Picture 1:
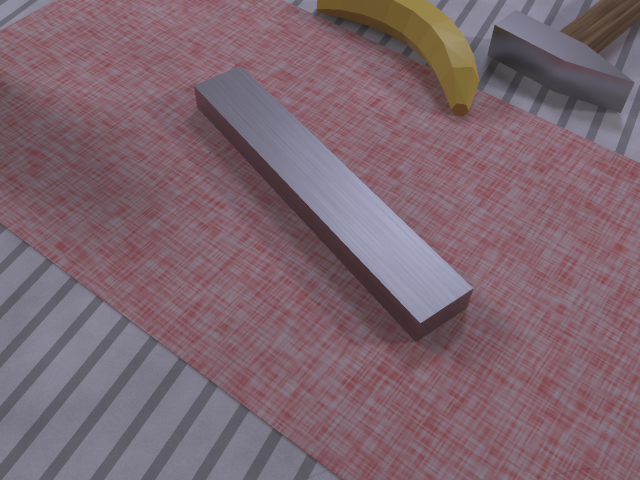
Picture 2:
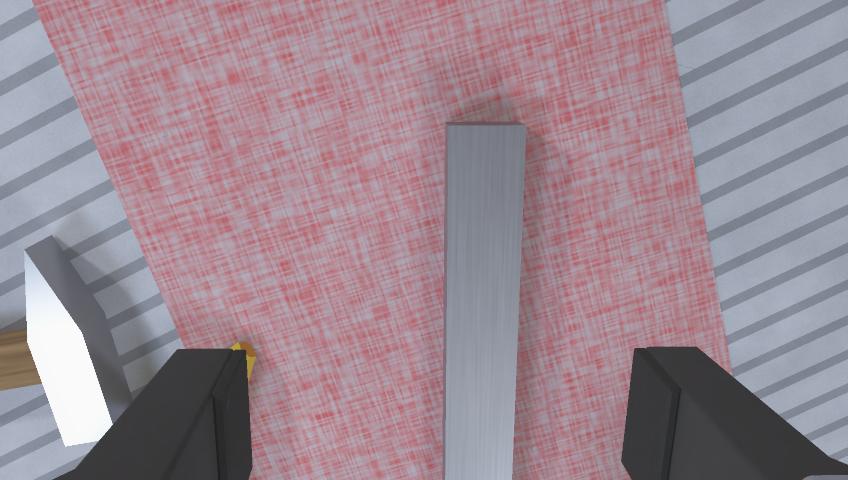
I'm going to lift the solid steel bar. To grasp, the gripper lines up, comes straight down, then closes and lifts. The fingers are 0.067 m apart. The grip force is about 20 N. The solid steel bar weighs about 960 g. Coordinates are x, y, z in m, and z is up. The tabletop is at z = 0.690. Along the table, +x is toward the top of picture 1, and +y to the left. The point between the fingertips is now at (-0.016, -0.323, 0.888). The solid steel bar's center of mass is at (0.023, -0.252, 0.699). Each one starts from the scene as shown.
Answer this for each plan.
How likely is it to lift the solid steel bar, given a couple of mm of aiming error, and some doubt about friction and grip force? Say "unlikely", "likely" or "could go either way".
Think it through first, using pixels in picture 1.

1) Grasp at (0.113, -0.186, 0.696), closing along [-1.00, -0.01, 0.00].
Open fingertips: (217, 51) and (208, 118)
Their height above the table: 0.006 m
Way in: a finger hits the solid steel bar at (213, 106).
Answer: unlikely

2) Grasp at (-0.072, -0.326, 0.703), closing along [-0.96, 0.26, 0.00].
Open fingertips: (463, 391) and (482, 272)
Their height above the table: 0.013 m
Way in: clear.
The fingers overlap it by 0.005 m from their tips.
They only catch its edge, so the first finger pushes it aside.
Answer: unlikely

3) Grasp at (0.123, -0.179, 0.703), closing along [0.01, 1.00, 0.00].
Open fingertips: (151, 64) and (255, 66)
Their height above the table: 0.013 m
Way in: clear.
The fingers overlap it by 0.005 m from their tips.
They only catch its edge, so the first finger pushes it aside.
Answer: unlikely

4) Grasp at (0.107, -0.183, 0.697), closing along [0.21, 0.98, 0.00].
Open fingertips: (157, 81) and (258, 97)
Their height above the table: 0.007 m
Way in: a finger hits the solid steel bar at (260, 84).
Answer: unlikely

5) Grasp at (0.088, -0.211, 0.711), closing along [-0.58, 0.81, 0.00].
Open fingertips: (200, 112) and (295, 71)
Their height above the table: 0.021 m
Way in: clear.
Between the pads: nothing. They close 0.004 m short of it.
Answer: unlikely
